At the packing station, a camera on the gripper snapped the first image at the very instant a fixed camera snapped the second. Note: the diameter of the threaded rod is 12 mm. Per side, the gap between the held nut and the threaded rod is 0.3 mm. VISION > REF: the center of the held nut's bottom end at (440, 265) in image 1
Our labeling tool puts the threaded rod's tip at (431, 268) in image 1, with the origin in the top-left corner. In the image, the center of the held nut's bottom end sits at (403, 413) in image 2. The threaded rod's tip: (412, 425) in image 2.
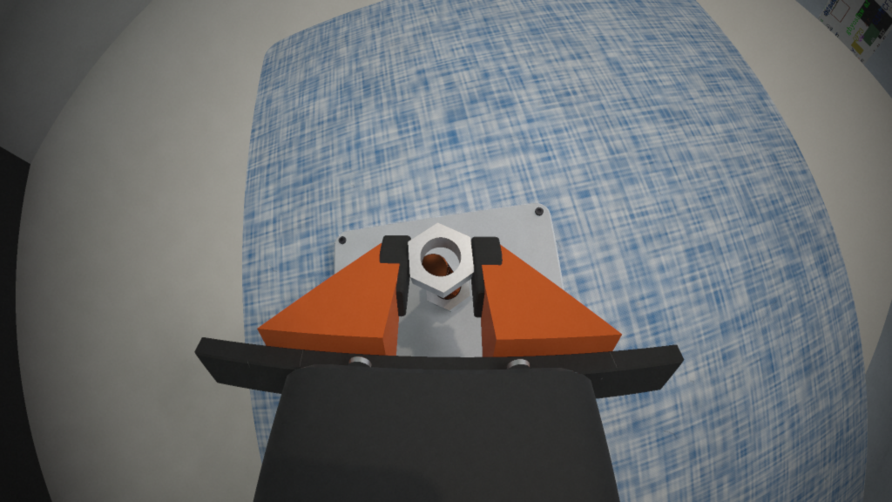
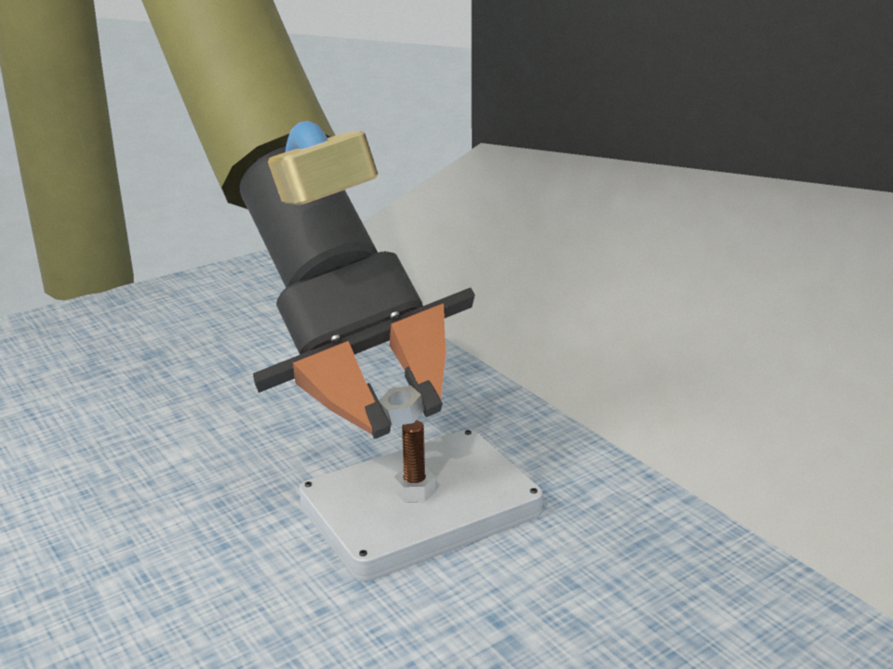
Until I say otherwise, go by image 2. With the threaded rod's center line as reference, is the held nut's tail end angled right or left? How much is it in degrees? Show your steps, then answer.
Bottom at (403, 413)
10 mm back along its center line: (399, 398)
If it were straight, that would be at (402, 396)
The difference has a component of 3.3 px left
At about 1.95 px/mm, that's 3.3 / 1.95 = 1.7 mm
Its tail end leans asin(1.7 / 10) = 10° that way, so its bottom points right
Answer: Left, 10°

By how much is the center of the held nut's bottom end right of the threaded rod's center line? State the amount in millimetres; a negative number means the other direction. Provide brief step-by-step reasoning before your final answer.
Bottom at (403, 413), threaded rod at (412, 425)
Gap along the axis ≈ 7.9 mm
Pushed straight on, it lands at (404, 426)
Its miss has a component of 8.7 px left
Scale that way ≈ 1.92 px/mm
Offset = 8.7 / 1.92 = 4.5 mm
Answer: -4.5

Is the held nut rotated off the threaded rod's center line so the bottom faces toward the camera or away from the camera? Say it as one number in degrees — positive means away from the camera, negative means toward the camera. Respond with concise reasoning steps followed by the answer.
If it were straight, the held nut would be seen about 59° from end-on
It's seen about 54° from end-on
Its tail end leans 59 - 54 = 5° toward the camera, so its bottom points away from the camera
Answer: 5

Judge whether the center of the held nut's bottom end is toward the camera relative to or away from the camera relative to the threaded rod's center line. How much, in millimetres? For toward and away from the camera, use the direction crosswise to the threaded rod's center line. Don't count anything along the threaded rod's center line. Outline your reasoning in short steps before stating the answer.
Image 2: bottom at (403, 413), threaded rod at (412, 425)
Image 1: bottom at (440, 265), threaded rod at (431, 268)
Let g be the gap along the axis, d the offset away from image 2's camera, and s the offset to the right in image 2
s ≈ -4.6 mm
In image 2 it looks 6.2 mm out along the axis: 0.85 g + 0.53 d = 6.2
In image 1 it looks 2.9 mm across the axis (right is positive): -0.9 d - 0.45 s = 2.9
Solving: g = 7.9 mm, d = -0.9 mm
Answer: Toward, 0.9 mm
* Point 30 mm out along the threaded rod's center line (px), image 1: (409, 244)
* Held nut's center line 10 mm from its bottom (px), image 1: (440, 256)
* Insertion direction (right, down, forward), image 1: [0.18, 0.28, 0.94]
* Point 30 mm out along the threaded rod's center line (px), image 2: (411, 375)
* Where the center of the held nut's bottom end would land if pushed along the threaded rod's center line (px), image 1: (444, 270)
